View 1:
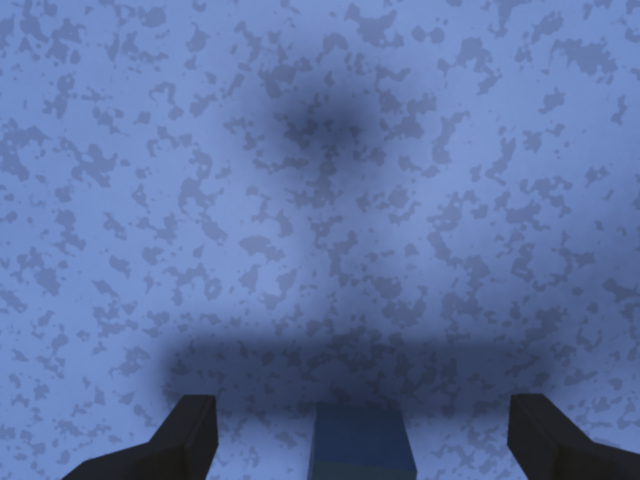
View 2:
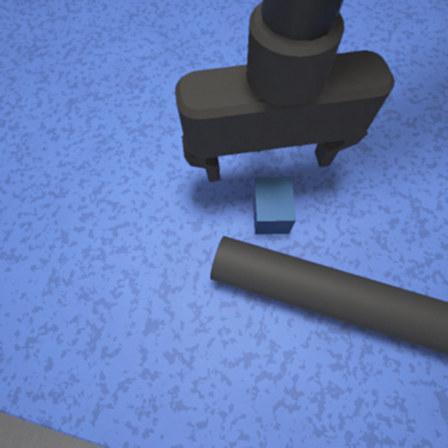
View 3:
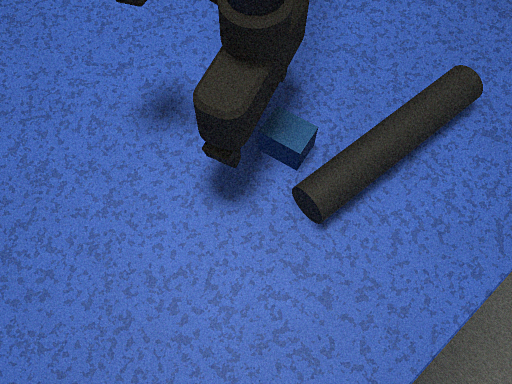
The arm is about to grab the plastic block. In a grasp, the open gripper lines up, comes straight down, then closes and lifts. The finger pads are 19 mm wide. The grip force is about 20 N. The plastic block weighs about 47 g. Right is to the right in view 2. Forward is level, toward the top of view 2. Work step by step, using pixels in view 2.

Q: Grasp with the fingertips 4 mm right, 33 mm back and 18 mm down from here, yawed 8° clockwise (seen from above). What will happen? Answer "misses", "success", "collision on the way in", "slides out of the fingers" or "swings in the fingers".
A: Open fingertips: [223, 204] and [321, 204]
Their height above the table: 12 mm
Way in: clear.
The fingers overlap it by 21 mm from their tips.
Width at the pads: 34 mm
Once gripped, the pads press on it head-on.
Weight: about 47 g
Center of mass: [272, 206], 4 mm horizontally from the middle of where it's gripped
The pads can hold that.
Answer: success
